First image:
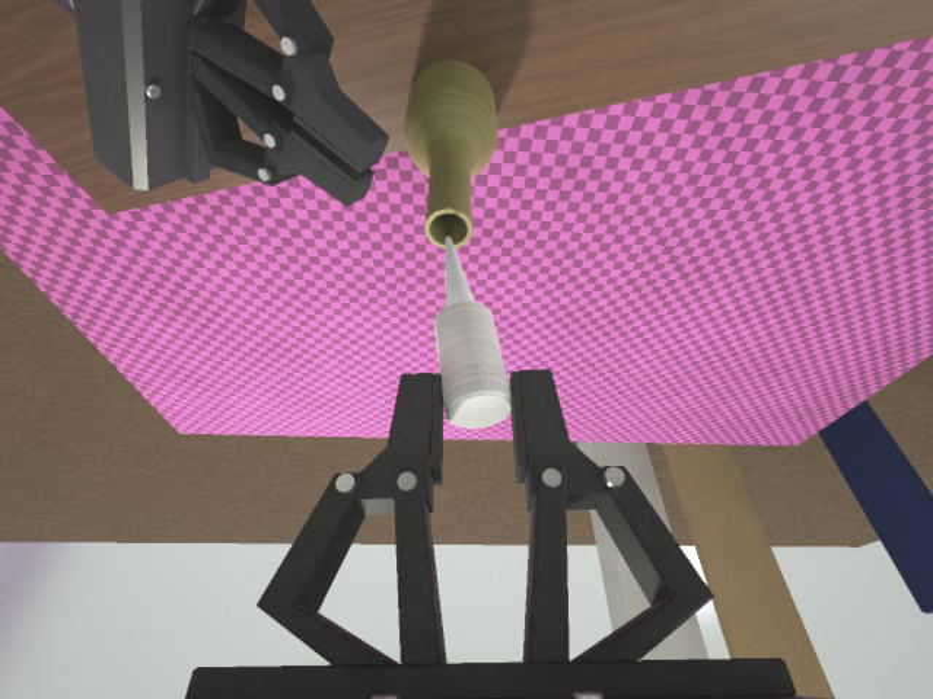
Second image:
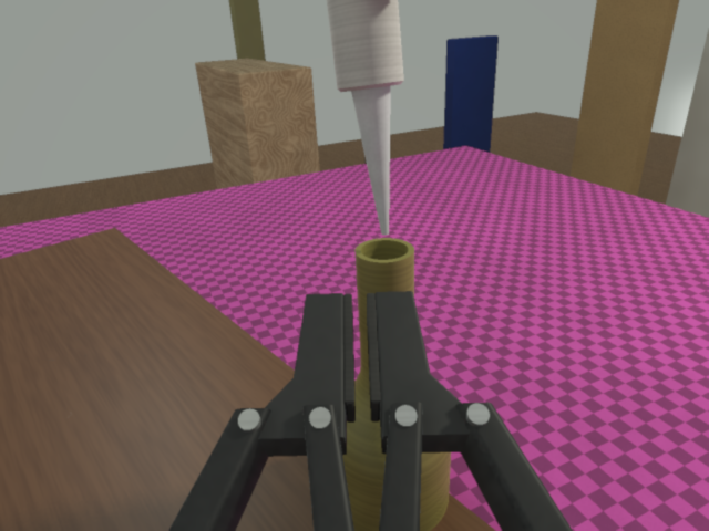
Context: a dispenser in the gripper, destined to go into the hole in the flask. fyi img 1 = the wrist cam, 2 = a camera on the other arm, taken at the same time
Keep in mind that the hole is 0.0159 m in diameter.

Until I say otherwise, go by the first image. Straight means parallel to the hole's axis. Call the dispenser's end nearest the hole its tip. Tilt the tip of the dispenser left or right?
Right
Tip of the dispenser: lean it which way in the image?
Right
